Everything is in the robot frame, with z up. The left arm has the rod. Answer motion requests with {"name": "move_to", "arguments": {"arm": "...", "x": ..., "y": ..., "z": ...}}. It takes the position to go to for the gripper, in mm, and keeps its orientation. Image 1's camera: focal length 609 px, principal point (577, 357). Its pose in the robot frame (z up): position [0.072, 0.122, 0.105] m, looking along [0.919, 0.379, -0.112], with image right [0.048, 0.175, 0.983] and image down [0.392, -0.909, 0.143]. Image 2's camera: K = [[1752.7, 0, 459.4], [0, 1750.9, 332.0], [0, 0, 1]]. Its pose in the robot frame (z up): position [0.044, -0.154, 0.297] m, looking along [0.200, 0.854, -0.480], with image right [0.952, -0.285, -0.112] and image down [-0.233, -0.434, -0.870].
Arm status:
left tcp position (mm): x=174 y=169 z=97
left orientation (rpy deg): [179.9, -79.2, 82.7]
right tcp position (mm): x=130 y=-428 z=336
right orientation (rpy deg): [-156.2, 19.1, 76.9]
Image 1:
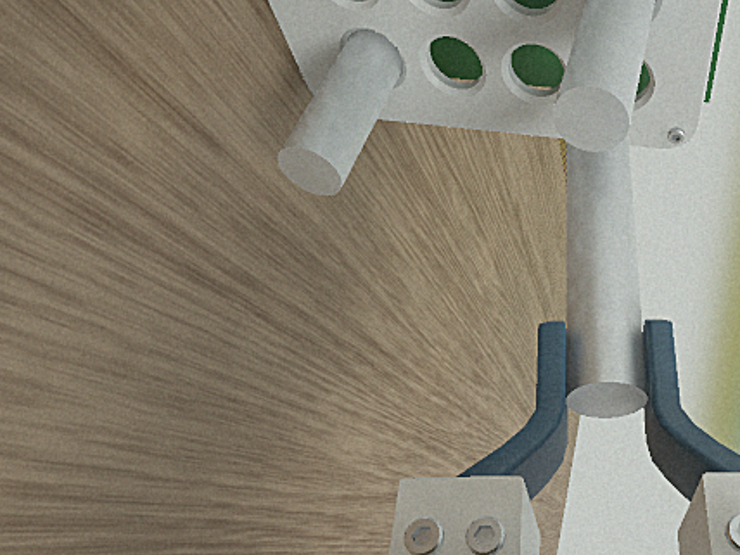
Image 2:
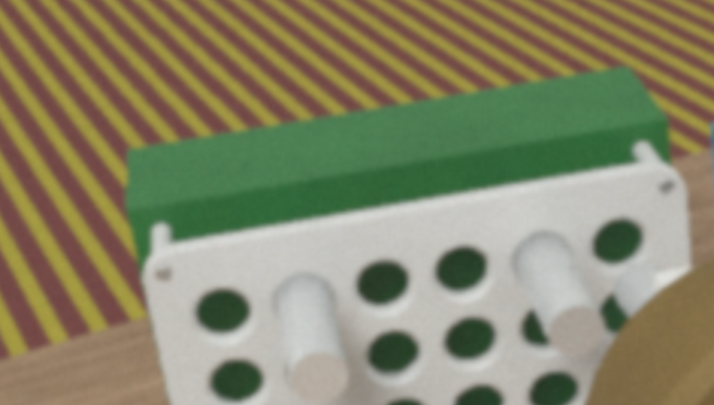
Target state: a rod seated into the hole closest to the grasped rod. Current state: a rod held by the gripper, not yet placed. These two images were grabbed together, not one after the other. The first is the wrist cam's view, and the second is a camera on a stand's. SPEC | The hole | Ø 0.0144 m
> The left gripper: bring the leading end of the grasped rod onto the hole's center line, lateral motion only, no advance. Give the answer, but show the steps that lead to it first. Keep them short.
Now at x=174 y=169 z=97
Move by x=0 y=0 z=2
x: 174 + 0 = 174
y: 169 + 0 = 169
z: 97 + 2 = 99
Answer: {"name": "move_to", "arguments": {"arm": "left", "x": 174, "y": 169, "z": 99}}
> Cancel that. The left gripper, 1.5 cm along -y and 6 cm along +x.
{"name": "move_to", "arguments": {"arm": "left", "x": 234, "y": 154, "z": 97}}
